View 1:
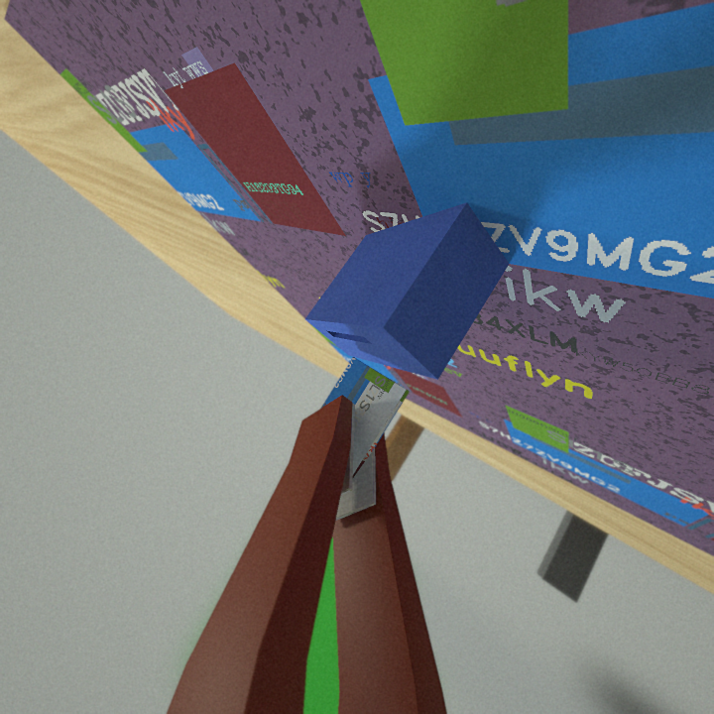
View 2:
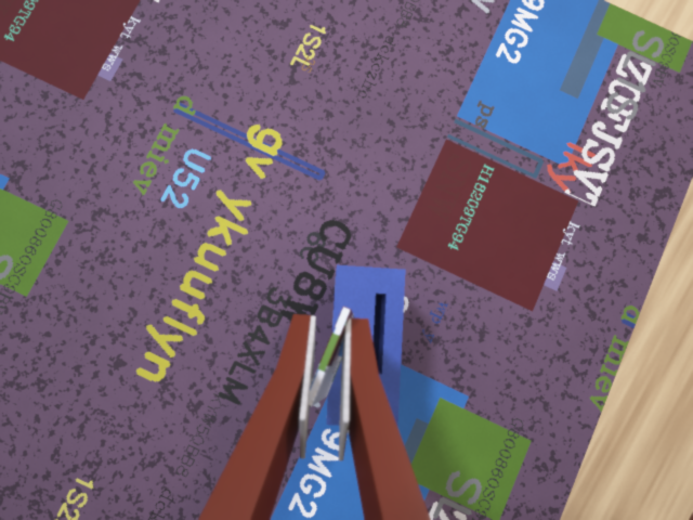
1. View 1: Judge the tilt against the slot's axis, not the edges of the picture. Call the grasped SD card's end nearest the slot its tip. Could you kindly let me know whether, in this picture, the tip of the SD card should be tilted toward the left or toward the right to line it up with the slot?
The tip should be tilted toward the right.
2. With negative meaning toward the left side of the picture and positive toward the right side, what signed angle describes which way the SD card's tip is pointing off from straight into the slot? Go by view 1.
-2°
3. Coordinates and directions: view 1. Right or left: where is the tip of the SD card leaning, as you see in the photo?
left
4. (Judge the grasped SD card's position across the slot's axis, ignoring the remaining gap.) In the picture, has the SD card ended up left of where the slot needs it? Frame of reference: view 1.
No
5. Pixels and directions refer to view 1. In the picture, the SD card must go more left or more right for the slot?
More left
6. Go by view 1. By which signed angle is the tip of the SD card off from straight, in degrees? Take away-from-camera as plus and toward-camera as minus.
-10°
